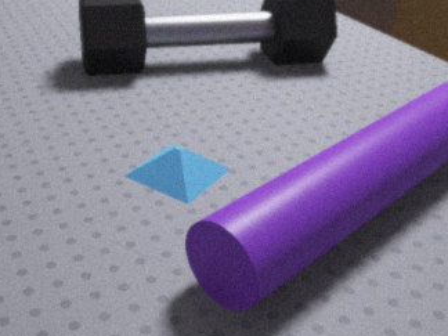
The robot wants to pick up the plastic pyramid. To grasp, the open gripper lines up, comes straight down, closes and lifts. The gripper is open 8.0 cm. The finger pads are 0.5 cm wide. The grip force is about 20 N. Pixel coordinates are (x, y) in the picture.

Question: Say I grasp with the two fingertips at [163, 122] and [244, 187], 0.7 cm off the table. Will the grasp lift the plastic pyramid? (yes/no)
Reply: no
